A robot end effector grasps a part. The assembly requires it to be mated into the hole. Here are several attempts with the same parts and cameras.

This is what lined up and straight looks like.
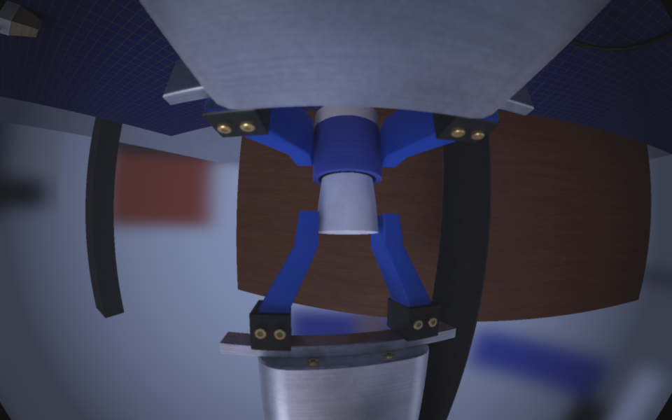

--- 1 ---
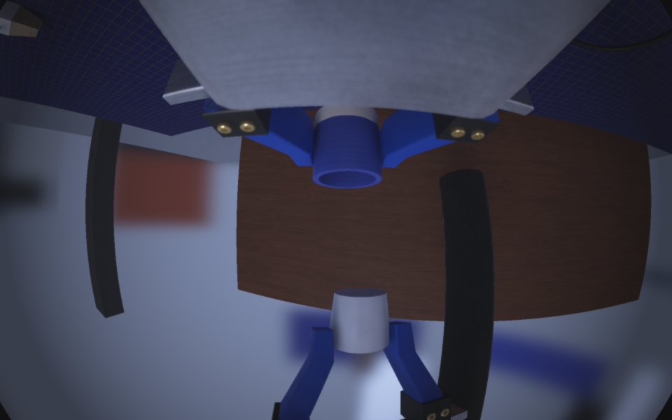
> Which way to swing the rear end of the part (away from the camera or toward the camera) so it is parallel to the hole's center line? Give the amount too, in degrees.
0.0°
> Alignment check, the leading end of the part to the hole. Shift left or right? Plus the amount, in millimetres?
Left, 7 mm
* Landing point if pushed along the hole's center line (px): (360, 180)

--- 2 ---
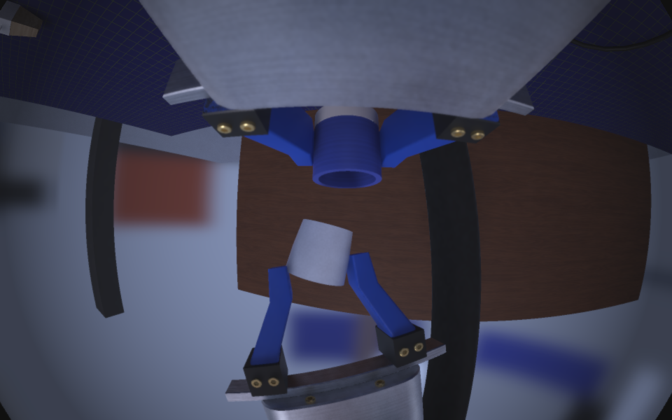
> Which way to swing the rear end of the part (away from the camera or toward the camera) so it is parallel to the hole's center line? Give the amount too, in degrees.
Toward, 0.7°
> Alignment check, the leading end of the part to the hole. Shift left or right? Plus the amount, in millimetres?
Right, 9 mm
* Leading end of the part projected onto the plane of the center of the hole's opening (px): (328, 181)

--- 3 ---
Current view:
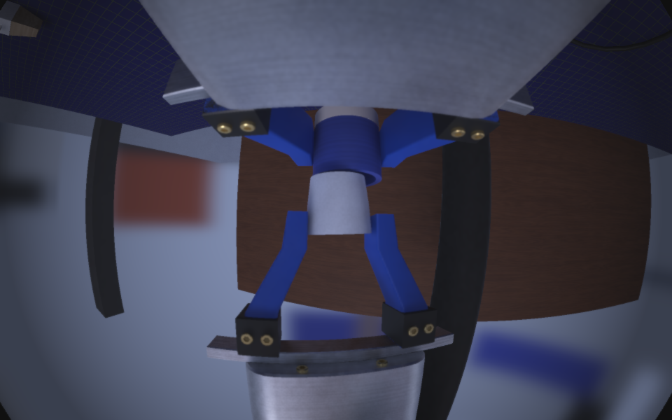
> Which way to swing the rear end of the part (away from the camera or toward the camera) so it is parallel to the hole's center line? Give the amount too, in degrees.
Toward, 4.1°
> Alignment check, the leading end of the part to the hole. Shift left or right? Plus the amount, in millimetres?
Right, 5 mm
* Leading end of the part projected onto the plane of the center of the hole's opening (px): (337, 175)

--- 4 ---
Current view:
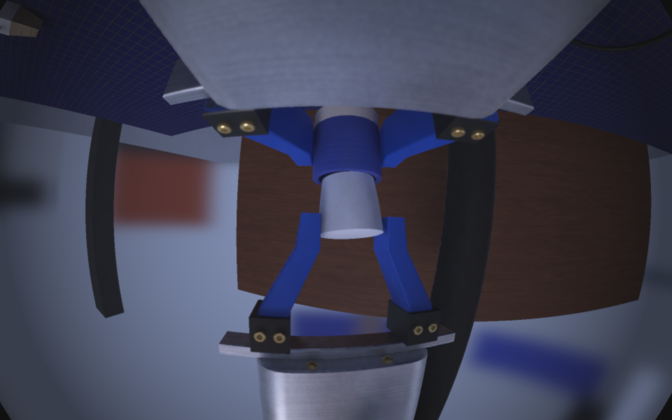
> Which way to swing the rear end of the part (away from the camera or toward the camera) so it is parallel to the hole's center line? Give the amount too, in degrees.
Away, 5.1°
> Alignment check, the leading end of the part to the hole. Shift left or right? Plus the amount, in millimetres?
0 mm
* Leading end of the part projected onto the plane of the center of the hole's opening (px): (347, 178)

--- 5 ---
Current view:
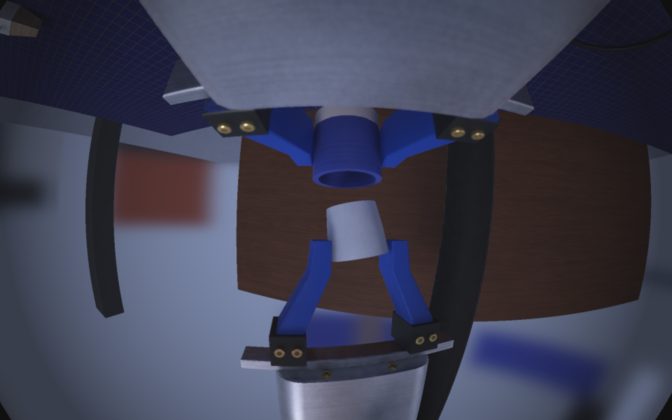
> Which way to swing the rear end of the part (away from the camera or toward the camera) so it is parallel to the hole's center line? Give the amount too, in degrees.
Toward, 1.5°
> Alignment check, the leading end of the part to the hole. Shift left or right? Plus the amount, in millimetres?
Left, 2 mm
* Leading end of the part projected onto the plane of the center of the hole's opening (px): (350, 183)
